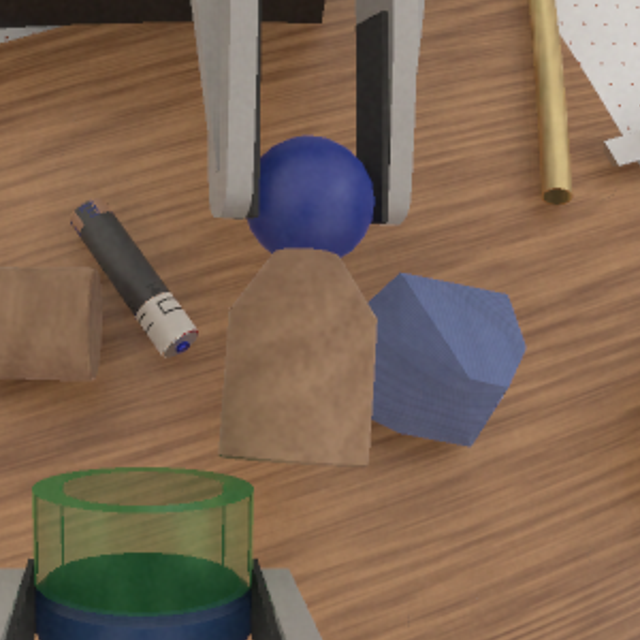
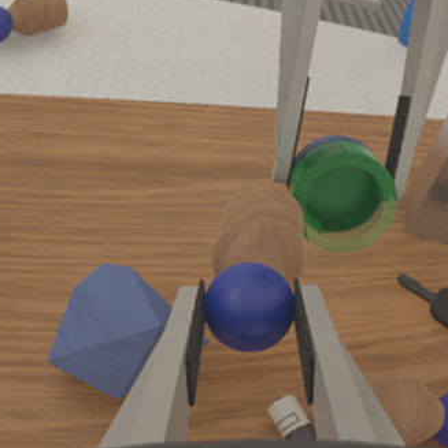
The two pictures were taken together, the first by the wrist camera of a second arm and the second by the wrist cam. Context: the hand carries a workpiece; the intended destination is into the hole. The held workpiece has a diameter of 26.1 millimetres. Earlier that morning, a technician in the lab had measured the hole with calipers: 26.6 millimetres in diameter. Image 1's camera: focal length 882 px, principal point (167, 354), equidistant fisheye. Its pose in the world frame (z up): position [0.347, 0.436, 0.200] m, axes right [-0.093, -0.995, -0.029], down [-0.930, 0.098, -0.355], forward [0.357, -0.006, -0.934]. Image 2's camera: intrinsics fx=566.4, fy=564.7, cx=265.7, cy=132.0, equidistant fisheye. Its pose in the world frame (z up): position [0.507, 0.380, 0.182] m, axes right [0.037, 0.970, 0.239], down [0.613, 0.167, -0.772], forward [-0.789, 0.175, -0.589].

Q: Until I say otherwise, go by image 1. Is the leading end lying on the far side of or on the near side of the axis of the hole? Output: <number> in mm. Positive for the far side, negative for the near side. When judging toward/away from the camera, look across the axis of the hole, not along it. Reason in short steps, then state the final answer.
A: Image 1: leading end at (293, 462), hole at (142, 487)
Image 2: leading end at (263, 219), hole at (345, 204)
Let g be the gap along the axis, d the offset away from image 1's camera, and s the offset to the right in image 1
s ≈ 24.9 mm
In image 1 it looks 4.1 mm out along the axis: 0.98 g + 0.2 d - 0.02 s = 4.1
In image 2 it looks -26.0 mm across the axis (right is positive): -0.67 d - 0.74 s = -26.0
Solving: g = 2.4 mm, d = 11.3 mm
=> 11.3

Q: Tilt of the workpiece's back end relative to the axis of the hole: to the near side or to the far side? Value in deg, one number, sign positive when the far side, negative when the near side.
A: 9

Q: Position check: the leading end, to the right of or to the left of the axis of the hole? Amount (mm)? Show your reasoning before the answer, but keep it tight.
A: Leading end at (293, 462), hole at (142, 487)
Gap along the axis ≈ 2.3 mm
Pushed straight in, it lands at (292, 475)
Its miss has a component of 149.7 px right
Scale that way ≈ 6.01 px/mm
Offset = 149.7 / 6.01 = 24.9 mm
=> 24.9 mm right
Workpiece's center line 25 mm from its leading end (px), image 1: (302, 319)
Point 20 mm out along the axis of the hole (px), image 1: (143, 363)
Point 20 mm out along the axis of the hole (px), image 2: (356, 227)
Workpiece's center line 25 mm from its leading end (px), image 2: (256, 261)
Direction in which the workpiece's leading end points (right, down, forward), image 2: [0.07, -0.35, 0.93]
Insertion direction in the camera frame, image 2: [-0.03, -0.23, 0.97]
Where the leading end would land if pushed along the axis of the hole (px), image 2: (263, 216)
